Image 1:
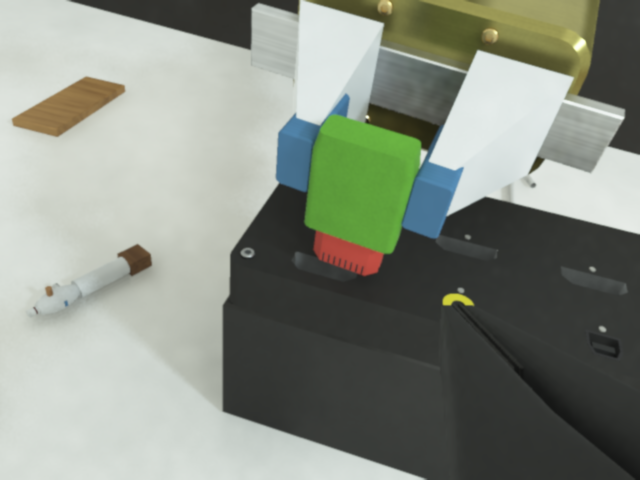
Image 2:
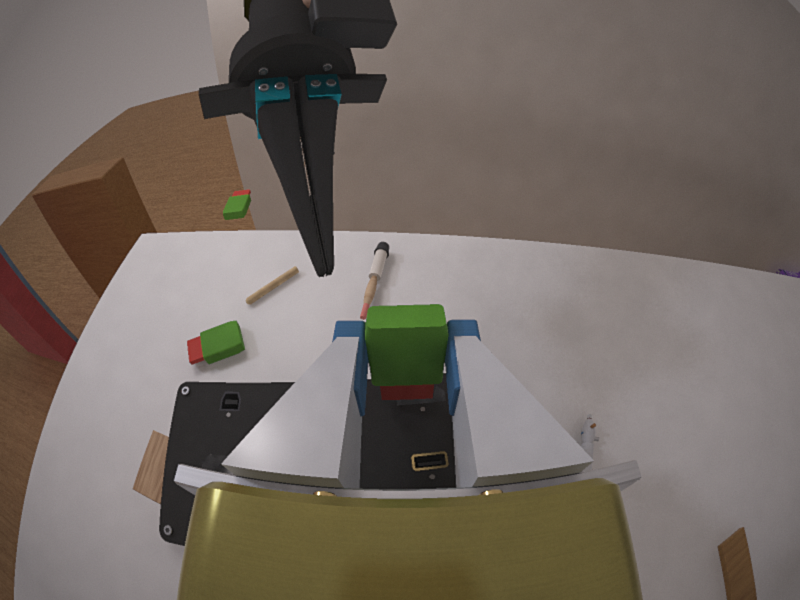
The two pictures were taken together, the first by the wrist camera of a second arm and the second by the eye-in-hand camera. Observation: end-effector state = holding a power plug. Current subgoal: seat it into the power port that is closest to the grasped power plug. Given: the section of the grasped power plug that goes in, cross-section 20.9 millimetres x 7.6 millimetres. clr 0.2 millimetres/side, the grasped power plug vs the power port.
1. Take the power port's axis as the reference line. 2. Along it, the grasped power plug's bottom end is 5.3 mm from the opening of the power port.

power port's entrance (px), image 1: (324, 267)
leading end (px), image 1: (345, 259)
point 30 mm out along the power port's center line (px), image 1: (336, 188)
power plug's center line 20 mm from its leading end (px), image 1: (355, 212)
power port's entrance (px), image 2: (420, 395)
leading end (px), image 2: (406, 392)
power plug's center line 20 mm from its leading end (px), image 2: (406, 364)
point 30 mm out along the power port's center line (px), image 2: (427, 362)
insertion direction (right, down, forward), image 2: [-0.05, 0.65, 0.76]
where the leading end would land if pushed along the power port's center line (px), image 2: (406, 396)
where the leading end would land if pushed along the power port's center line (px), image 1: (343, 272)
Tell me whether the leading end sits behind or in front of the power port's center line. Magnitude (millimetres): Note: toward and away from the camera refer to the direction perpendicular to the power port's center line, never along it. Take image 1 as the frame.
1 mm in front
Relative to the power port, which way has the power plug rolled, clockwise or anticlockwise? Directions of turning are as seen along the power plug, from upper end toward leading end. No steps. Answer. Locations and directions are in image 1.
clockwise
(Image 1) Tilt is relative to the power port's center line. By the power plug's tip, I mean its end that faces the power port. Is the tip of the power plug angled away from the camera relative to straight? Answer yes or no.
yes
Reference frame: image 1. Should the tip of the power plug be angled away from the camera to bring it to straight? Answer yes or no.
no
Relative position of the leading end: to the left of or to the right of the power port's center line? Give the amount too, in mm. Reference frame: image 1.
6 mm right
